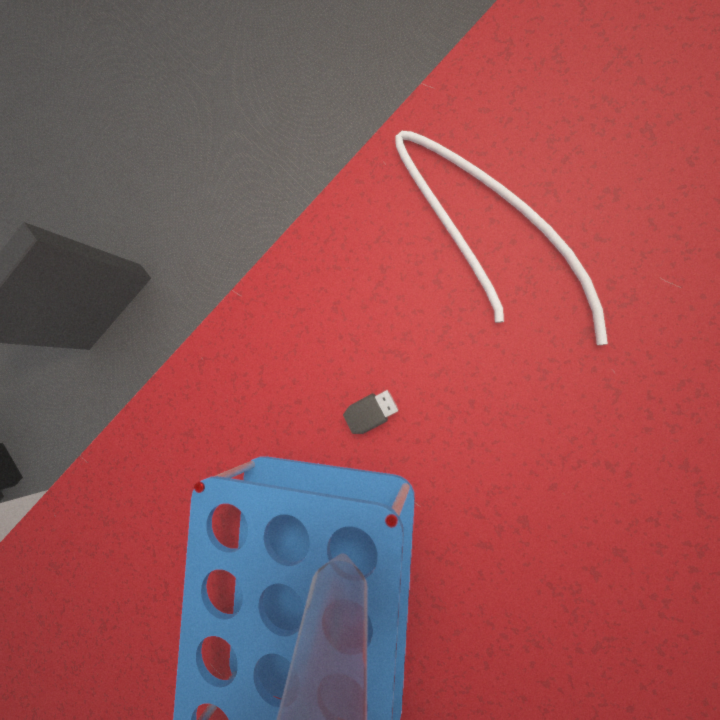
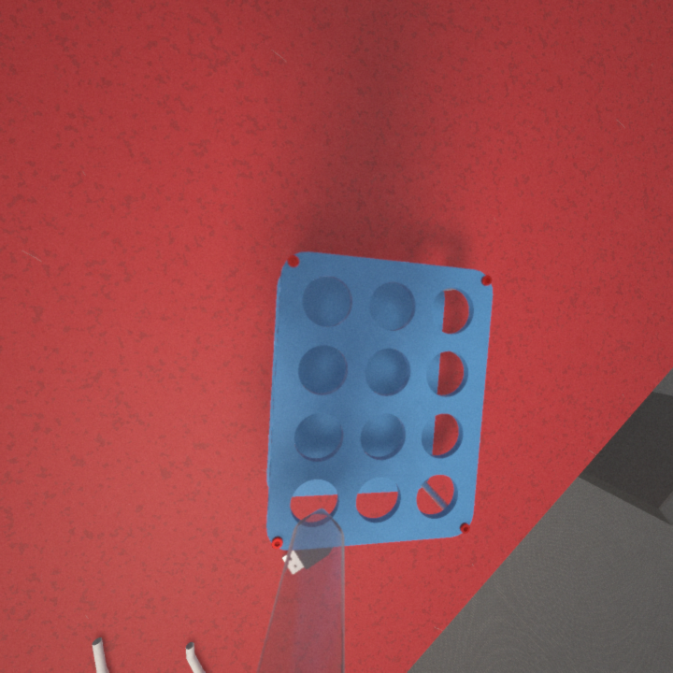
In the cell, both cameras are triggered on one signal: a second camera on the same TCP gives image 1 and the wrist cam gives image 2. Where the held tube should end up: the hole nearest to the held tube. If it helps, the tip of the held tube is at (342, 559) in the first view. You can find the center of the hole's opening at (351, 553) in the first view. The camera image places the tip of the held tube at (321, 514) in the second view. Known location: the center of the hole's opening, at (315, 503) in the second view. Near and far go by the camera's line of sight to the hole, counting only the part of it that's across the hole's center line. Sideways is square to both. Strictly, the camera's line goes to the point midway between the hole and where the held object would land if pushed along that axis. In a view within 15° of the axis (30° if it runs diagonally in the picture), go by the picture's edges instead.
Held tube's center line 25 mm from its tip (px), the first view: (337, 597)
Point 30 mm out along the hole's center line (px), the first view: (330, 590)
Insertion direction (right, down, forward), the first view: [0.25, 0.05, 0.97]
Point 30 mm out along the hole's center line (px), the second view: (325, 543)
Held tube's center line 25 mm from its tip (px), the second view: (317, 548)
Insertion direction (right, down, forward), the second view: [-0.21, -0.06, 0.98]
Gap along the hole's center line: 8.2 mm
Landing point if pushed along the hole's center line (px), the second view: (318, 504)
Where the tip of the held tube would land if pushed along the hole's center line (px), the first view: (347, 551)
